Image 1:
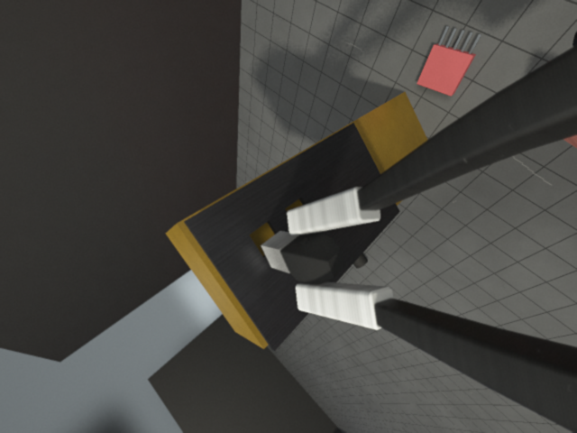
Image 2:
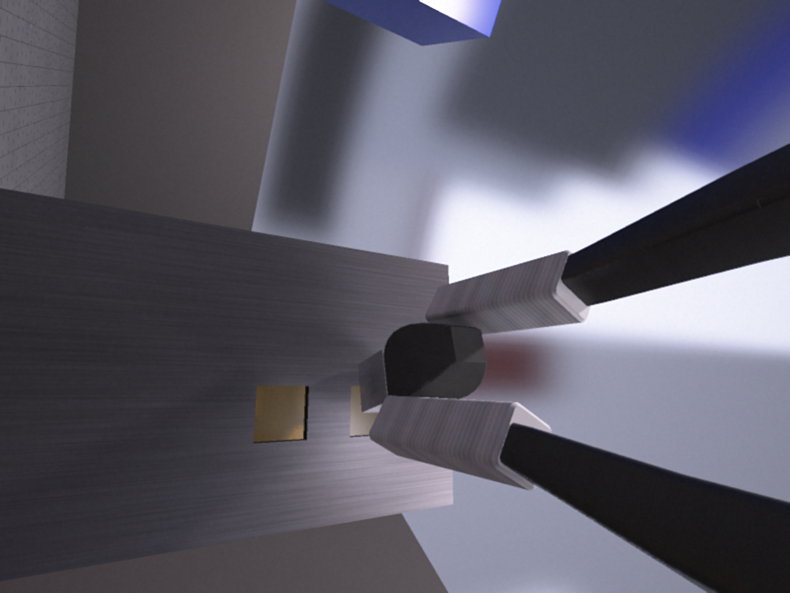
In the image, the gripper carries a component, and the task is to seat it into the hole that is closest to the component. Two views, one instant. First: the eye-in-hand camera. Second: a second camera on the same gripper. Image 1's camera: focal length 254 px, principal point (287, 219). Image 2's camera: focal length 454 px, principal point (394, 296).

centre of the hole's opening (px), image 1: (266, 238)
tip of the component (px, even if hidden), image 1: (274, 248)
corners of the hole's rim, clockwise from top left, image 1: (249, 234), (269, 220), (282, 242), (263, 257)
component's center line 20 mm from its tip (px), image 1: (308, 256)
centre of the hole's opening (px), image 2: (372, 410)
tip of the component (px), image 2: (379, 388)
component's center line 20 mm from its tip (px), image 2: (427, 365)
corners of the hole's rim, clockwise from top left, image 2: (351, 386), (393, 385), (392, 434), (349, 437)
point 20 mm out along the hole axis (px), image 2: (420, 416)
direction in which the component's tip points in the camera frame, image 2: [-0.50, 0.39, 0.77]
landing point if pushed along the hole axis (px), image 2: (374, 388)
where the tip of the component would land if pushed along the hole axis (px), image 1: (271, 249)
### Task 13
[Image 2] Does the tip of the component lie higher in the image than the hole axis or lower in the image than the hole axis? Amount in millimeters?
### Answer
5 mm higher
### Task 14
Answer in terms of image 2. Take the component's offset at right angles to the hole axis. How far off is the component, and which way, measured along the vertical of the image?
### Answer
5 mm toward the top
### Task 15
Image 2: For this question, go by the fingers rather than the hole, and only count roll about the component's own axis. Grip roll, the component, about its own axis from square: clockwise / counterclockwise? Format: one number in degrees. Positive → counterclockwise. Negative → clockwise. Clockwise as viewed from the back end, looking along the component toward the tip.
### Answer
29.3
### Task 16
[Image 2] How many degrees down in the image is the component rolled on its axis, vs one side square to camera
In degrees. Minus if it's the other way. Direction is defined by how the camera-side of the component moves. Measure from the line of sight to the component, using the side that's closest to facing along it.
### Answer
-23.1
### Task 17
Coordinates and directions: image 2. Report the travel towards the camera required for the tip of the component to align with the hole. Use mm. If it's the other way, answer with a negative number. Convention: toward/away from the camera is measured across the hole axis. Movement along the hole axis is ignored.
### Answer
0
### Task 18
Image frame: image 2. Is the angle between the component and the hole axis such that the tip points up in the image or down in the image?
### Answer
down
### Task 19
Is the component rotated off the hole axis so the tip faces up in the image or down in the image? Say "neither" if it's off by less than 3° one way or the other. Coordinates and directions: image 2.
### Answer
down
